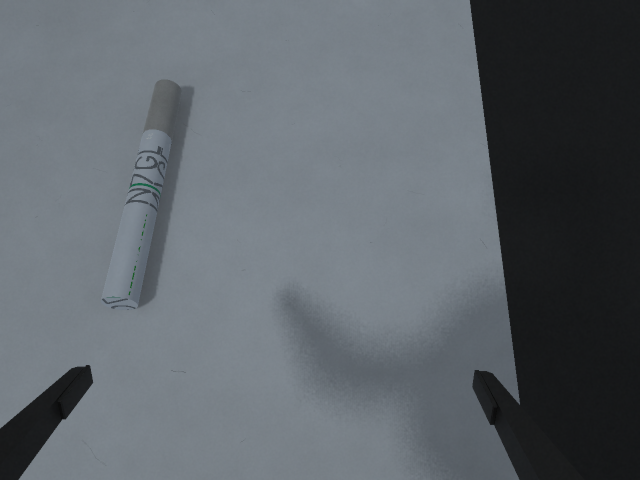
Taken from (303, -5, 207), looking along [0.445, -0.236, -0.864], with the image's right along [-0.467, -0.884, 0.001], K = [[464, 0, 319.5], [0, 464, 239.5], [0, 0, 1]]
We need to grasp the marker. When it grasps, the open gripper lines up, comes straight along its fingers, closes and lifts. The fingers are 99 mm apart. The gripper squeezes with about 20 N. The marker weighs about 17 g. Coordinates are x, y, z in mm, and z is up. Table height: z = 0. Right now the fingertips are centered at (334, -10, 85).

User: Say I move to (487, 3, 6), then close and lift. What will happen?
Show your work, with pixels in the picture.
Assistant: Open fingertips: (59, 171) and (240, 173)
Their height above the table: 6 mm
Way in: clear.
The fingers overlap it by 18 mm from their tips.
Width at the pads: 15 mm
Once gripped, the pads press on it head-on.
Weight: about 17 g
Center of mass: (147, 181)
The pads can hold that.
Answer: It's held firmly, and lifts cleanly.
